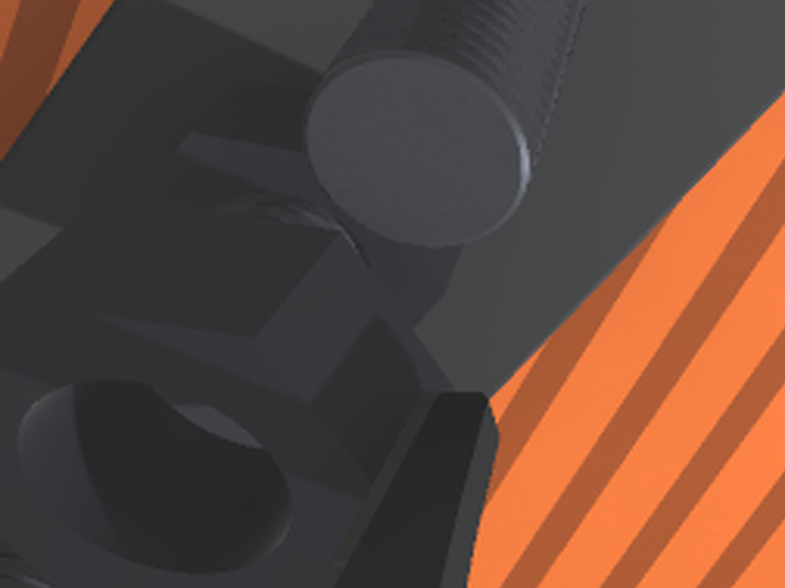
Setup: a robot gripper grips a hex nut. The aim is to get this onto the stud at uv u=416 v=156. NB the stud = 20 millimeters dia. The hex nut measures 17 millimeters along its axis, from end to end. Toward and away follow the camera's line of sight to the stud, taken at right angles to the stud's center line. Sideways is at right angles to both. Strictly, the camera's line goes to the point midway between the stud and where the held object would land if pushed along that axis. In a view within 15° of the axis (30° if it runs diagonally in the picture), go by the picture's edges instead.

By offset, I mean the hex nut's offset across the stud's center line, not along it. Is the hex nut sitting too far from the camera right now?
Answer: Yes
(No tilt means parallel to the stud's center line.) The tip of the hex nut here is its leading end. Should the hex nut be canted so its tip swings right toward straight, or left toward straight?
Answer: Left
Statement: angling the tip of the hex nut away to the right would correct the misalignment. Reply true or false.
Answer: false
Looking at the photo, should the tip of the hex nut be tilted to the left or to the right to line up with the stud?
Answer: To the left.
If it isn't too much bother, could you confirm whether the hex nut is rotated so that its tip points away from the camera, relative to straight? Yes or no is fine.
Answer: No
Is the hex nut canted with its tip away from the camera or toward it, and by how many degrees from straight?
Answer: Tip toward the camera, 5.1°
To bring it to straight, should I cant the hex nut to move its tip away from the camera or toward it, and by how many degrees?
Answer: Tip away from the camera, 5.1°
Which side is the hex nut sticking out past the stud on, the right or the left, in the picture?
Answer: left
